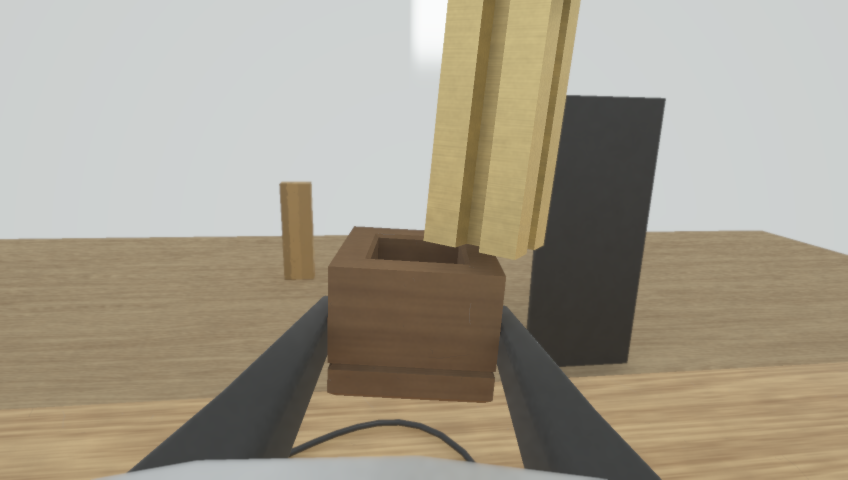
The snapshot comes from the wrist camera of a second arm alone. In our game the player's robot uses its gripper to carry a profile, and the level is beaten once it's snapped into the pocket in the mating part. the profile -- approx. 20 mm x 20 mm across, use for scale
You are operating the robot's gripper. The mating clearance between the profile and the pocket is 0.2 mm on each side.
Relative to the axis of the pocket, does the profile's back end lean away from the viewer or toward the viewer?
Away
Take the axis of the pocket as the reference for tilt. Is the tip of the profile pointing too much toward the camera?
Yes
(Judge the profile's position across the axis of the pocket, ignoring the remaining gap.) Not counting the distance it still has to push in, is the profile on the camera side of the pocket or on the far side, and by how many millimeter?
On the camera side, 4.9 mm.
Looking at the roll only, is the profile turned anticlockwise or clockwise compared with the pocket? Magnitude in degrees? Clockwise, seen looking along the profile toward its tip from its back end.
Clockwise, 30 degrees
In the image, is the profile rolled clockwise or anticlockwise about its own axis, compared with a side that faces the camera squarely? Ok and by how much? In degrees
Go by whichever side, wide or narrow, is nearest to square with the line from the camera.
Clockwise, 21 degrees
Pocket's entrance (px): (418, 247)
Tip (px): (485, 243)
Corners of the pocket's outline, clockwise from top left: (378, 234), (459, 238), (466, 263), (369, 257)
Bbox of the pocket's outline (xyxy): [369, 234, 466, 263]
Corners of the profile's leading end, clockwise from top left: (423, 240), (463, 230), (543, 245), (514, 260)
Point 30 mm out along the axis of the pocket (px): (426, 113)
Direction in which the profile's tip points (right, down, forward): [-0.10, 0.97, 0.20]
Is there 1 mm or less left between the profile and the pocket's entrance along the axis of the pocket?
No
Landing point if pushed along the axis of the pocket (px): (484, 258)
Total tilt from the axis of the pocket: 4 degrees
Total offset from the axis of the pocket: 15.7 mm
